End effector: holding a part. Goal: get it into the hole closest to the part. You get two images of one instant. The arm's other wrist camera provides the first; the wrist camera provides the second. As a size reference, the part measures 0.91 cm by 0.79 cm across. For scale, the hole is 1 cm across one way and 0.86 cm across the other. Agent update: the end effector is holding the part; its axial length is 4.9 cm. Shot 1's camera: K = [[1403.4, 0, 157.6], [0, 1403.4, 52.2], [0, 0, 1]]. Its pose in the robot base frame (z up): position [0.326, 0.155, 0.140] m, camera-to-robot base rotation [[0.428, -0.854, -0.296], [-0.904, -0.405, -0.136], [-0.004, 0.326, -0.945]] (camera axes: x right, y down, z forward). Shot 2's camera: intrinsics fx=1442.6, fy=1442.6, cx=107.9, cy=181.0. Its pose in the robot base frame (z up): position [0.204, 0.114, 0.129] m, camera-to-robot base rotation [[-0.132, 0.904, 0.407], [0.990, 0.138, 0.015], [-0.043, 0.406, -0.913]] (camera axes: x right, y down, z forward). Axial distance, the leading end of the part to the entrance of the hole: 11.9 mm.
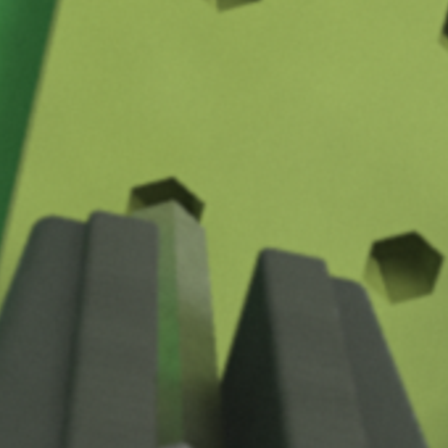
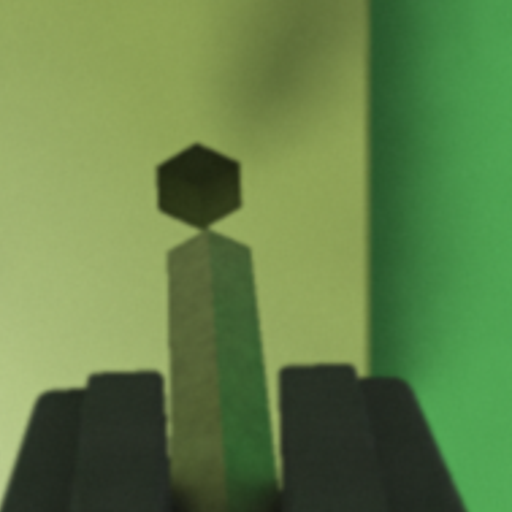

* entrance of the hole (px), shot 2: [199, 187]
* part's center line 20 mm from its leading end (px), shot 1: [164, 322]
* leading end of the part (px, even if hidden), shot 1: [163, 238]
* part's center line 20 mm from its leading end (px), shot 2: [218, 393]
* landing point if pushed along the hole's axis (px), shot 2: [207, 213]
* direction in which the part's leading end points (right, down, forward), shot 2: [0.03, -0.47, 0.88]
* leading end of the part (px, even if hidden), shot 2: [209, 266]
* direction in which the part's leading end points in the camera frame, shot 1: [0.00, -0.26, 0.97]

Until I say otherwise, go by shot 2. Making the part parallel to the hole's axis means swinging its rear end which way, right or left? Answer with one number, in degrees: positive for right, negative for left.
-1

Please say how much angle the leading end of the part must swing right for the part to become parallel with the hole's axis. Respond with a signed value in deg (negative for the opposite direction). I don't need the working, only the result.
+1

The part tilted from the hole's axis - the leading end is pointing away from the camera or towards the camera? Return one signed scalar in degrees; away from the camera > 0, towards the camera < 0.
-4

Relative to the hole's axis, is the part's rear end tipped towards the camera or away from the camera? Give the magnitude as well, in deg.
4° away
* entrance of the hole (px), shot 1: [163, 215]
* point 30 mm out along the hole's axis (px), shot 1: [163, 354]
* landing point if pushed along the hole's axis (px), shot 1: [163, 190]
